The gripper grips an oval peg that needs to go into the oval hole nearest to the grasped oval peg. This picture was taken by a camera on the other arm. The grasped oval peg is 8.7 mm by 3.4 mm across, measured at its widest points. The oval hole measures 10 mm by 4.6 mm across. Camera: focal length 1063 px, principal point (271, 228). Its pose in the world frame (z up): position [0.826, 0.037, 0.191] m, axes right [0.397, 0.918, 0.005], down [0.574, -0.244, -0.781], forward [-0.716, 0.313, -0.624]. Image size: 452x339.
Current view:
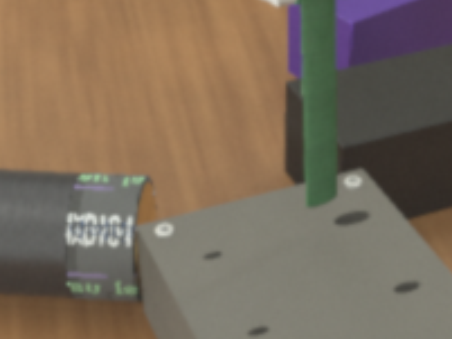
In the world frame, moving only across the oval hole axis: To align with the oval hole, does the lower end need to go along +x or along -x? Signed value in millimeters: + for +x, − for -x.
-0.1
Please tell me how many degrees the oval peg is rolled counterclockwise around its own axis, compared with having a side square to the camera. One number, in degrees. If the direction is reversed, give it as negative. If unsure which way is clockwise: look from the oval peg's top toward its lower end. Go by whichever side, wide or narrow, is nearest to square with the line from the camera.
+33
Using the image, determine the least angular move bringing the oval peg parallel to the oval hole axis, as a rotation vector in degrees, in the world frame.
[-3, 0, 0]
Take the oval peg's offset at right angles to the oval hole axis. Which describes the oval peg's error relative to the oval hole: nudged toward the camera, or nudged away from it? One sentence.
It's nudged toward the camera.
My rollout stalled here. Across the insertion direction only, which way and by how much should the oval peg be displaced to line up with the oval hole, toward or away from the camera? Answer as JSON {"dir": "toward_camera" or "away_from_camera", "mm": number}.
{"dir": "away_from_camera", "mm": 4.3}
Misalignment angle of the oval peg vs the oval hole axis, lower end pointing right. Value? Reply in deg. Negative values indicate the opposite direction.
+3
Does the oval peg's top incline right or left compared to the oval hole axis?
left
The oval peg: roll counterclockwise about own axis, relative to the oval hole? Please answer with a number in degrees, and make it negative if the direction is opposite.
+8
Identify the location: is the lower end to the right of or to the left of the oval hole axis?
left
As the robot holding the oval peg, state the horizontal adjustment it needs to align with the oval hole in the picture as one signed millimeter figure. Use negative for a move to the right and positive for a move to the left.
-7.7 mm
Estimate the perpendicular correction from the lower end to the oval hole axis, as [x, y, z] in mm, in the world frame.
[-0.1, 8.8, 0.0]
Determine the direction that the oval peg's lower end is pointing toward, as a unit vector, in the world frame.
[0.00, 0.05, -1.00]
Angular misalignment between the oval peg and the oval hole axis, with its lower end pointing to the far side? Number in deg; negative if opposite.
+1
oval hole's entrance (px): (352, 218)
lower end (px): (321, 201)
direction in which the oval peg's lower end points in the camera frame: [0.04, 0.77, 0.64]
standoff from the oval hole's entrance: 7.8 mm
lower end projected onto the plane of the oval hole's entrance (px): (320, 227)
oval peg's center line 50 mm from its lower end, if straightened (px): (329, 13)
